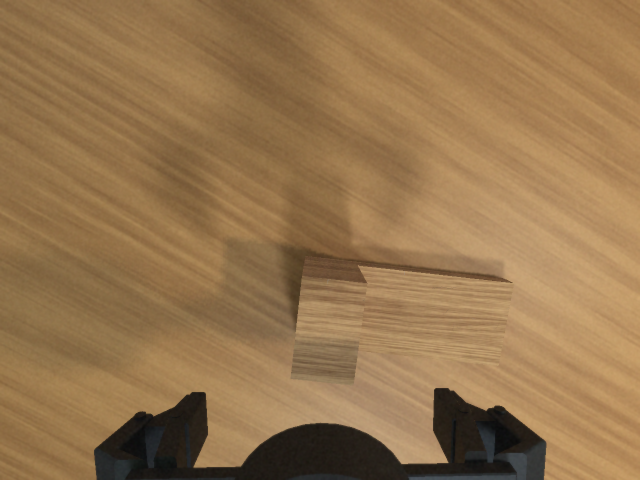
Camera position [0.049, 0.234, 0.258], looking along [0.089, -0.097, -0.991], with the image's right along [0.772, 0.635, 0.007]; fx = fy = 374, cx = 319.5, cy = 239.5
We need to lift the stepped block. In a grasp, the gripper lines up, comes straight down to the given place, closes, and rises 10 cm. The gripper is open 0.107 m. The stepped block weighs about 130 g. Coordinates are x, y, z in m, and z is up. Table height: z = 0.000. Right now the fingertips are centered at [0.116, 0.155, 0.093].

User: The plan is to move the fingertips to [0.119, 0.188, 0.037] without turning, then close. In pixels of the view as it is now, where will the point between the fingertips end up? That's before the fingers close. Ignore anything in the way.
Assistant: [356, 323]

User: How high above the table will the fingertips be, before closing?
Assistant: 0.037 m

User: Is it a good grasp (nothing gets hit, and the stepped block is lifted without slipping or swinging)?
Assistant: Yes

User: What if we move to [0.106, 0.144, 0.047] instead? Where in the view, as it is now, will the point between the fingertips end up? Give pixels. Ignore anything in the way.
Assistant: [294, 370]

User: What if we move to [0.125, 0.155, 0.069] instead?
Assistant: [331, 396]

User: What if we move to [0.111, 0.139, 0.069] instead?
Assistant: [293, 402]

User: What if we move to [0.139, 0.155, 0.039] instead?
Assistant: [347, 381]

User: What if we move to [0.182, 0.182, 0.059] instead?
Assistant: [439, 411]

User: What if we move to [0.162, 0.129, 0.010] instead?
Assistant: [345, 407]

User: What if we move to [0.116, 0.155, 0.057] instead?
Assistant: [318, 374]
